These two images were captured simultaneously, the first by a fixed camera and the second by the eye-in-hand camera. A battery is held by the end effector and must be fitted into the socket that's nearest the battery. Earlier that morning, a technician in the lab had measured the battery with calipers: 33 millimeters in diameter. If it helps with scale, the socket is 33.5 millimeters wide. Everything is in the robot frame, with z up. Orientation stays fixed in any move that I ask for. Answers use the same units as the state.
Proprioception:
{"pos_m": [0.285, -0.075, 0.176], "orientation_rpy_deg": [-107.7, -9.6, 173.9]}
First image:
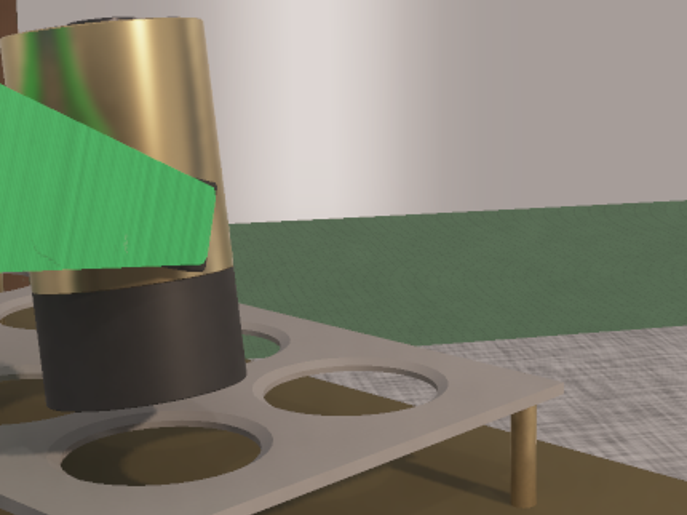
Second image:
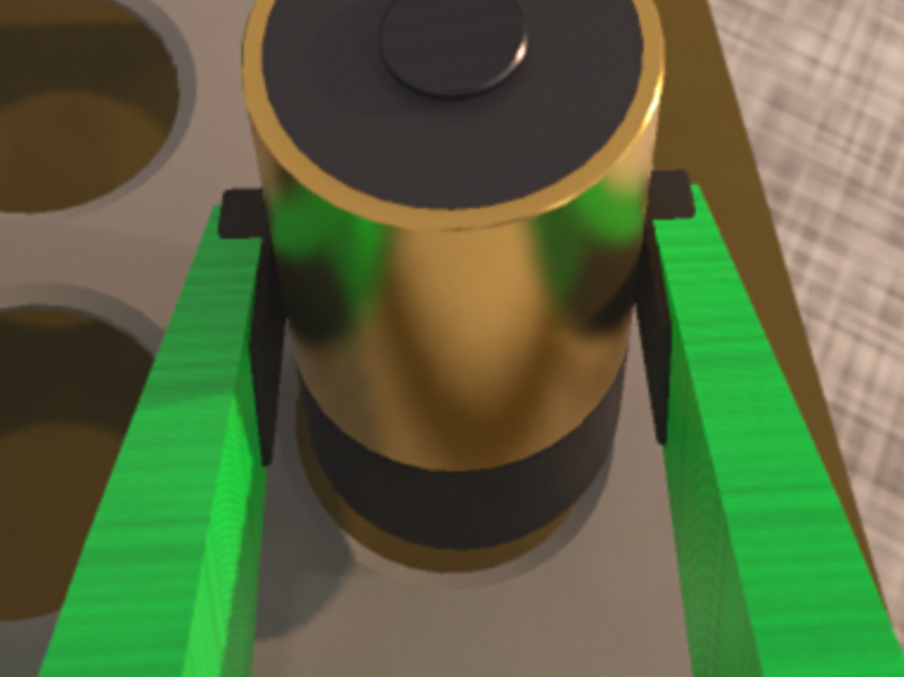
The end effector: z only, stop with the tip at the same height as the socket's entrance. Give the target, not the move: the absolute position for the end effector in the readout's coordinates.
[0.285, -0.075, 0.166]
